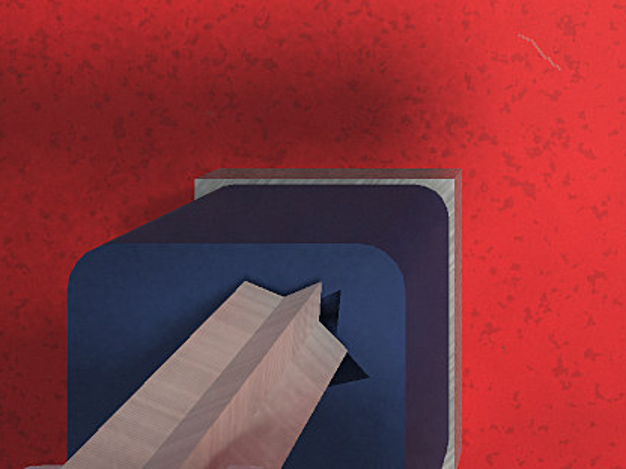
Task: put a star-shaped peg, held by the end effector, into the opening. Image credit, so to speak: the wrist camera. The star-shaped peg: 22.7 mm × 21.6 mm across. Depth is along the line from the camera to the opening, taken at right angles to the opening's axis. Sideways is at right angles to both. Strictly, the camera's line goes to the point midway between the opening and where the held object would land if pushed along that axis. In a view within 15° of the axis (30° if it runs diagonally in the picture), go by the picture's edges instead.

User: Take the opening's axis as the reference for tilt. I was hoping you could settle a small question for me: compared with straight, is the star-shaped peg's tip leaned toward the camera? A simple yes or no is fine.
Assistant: Yes

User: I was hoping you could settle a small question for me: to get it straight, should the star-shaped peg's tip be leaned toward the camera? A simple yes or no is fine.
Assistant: No

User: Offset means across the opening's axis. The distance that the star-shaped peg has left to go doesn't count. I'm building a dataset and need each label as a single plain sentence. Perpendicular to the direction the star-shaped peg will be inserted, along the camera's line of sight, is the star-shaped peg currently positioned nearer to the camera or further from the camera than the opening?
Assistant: It is positioned nearer to the camera.

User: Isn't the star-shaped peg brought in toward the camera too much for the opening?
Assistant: Yes

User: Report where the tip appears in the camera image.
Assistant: [285, 331]

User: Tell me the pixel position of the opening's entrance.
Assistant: [294, 353]

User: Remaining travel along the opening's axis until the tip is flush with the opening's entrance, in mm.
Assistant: 3.4 mm

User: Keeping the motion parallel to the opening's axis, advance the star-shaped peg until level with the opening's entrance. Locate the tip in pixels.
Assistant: [292, 323]

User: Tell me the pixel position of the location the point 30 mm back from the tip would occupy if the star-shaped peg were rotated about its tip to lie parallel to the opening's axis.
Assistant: [201, 422]
